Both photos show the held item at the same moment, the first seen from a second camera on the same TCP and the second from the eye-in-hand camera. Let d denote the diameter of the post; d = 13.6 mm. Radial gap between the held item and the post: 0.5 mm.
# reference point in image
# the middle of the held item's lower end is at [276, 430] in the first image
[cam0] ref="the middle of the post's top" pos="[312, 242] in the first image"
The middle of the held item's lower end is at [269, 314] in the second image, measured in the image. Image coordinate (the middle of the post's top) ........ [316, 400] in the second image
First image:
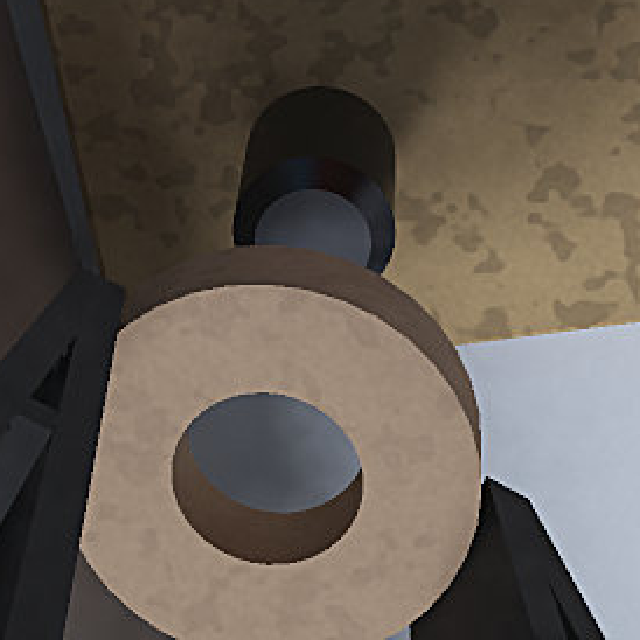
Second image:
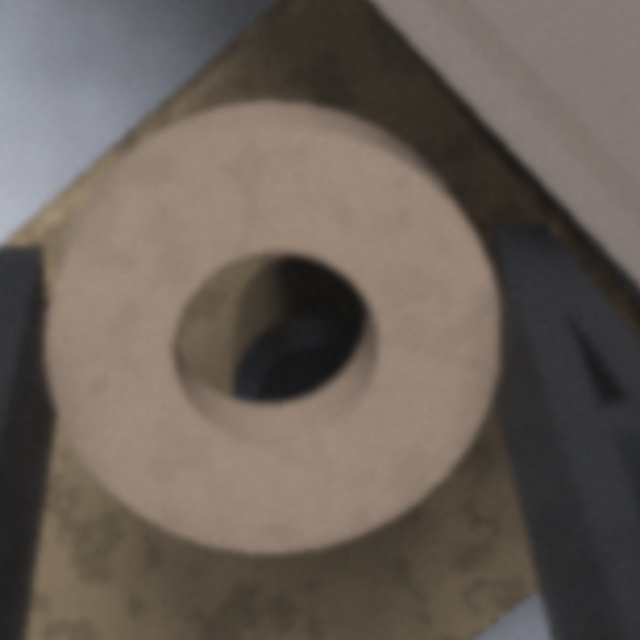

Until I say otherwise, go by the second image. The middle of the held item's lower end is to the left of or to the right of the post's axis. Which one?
left

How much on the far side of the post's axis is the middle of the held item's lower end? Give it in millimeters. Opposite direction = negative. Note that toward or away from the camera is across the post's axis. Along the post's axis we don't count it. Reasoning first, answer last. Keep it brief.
The second image: leading end at [269, 314], post at [316, 400]
The first image: leading end at [276, 430], post at [312, 242]
Let g be the gap along the axis, d the offset away from the second image's camera, and s the offset to the right in the second image
s ≈ -3.1 mm
In the second image it looks -6.6 mm out along the axis: 0.39 g + 0.92 d + 0.02 s = -6.6
In the first image it looks 14.9 mm out along the axis: 0.44 g - 0.83 d - 0.34 s = 14.9
Solving: g = 10.0 mm, d = -11.4 mm
Answer: -11.4

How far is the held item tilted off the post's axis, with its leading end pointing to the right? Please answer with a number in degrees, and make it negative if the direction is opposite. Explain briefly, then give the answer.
Leading end at [269, 314]
10 mm back along its center line: [279, 364]
If it were straight, that would be at [272, 364]
The difference has a component of 7.2 px to the right
At about 14.51 px/mm, that's 7.2 / 14.51 = 0.5 mm
Its back end leans asin(0.5 / 10) = 3° that way, so its leading end points to the left
Answer: -3
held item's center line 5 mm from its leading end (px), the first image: [269, 464]
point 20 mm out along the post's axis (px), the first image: [301, 365]
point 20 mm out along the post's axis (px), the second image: [327, 508]
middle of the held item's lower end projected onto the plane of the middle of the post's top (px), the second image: [267, 271]
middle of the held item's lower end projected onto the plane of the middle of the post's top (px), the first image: [283, 367]

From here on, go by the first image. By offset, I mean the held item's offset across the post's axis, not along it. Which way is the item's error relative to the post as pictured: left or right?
Left
